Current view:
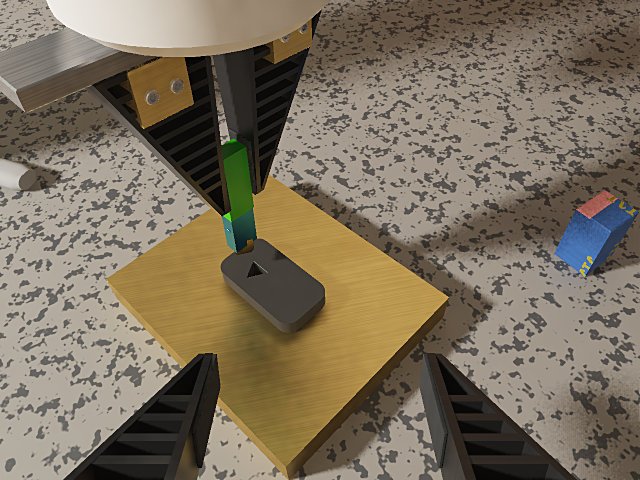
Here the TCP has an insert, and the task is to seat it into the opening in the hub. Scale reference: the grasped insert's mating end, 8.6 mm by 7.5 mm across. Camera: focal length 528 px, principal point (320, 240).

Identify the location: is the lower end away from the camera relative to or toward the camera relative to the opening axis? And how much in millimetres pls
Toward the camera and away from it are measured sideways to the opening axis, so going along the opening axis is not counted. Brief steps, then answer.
Lower end at (243, 250), opening at (255, 270)
Gap along the axis ≈ 9.2 mm
Pushed straight in, it lands at (246, 263)
Its miss has a component of 8.4 px away from the camera
Scale that way ≈ 1.77 px/mm
Offset = 8.4 / 1.77 = 4.7 mm
Answer: Away, 4.7 mm
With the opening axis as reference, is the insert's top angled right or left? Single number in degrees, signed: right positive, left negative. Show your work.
Lower end at (243, 250)
50 mm back along its center line: (228, 159)
If it were straight, that would be at (224, 163)
The difference has a component of 4.4 px right
At about 2.79 px/mm, that's 4.4 / 2.79 = 1.6 mm
Its top leans asin(1.6 / 50) = 2° that way, so its lower end points left
Answer: 2
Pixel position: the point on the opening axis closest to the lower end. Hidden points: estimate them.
(253, 257)
